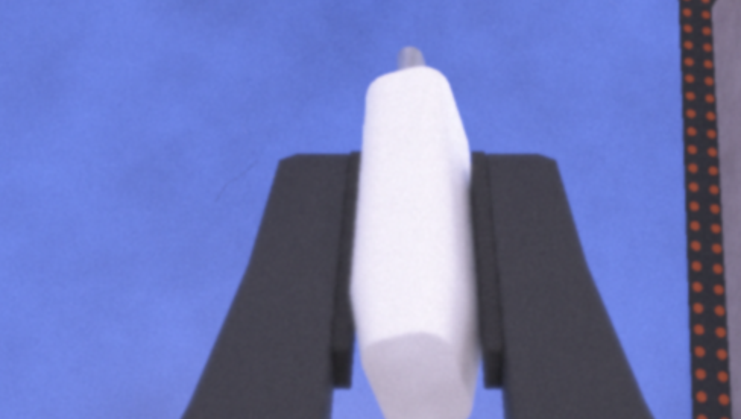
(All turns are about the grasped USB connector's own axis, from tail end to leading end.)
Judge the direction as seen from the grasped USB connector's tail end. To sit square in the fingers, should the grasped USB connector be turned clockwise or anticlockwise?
Clockwise
